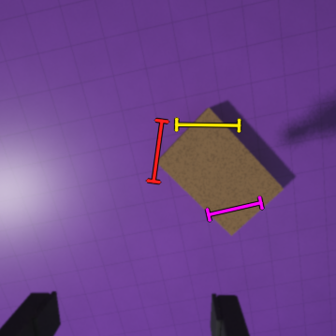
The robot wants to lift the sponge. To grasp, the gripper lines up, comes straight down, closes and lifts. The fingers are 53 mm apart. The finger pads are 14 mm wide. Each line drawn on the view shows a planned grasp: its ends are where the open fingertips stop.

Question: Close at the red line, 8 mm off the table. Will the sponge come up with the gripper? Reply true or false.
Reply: false
